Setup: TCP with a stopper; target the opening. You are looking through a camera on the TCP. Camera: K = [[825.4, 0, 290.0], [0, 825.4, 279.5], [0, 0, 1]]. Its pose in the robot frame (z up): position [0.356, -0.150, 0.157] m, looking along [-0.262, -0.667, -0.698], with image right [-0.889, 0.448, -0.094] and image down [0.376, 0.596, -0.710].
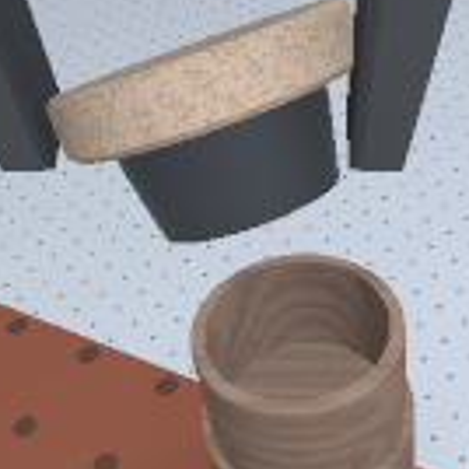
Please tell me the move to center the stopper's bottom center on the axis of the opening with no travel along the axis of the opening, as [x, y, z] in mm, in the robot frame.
[-4.2, 1.6, 0.0]

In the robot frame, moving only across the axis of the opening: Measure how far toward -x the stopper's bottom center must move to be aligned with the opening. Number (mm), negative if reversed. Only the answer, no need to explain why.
+4

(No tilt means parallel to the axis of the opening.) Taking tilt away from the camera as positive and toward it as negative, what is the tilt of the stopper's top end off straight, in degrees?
+25°

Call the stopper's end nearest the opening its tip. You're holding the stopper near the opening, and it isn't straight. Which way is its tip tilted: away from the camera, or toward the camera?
toward

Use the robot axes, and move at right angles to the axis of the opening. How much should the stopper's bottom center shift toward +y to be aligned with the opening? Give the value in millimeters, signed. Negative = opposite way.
+2

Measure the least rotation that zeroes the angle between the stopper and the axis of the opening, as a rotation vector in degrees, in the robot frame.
[-27, -2, 0]

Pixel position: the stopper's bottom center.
[251, 204]

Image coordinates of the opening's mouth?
[296, 325]

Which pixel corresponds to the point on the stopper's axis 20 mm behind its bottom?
[206, 79]

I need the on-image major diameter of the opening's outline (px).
187 px

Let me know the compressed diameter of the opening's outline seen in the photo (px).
138 px

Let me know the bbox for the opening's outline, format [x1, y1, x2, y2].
[204, 262, 389, 400]

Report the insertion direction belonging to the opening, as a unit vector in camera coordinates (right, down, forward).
[0.09, 0.71, 0.70]

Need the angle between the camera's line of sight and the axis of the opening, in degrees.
43°

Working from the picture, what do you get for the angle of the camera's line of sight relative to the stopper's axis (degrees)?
77°

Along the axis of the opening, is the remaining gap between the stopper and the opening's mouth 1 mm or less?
no
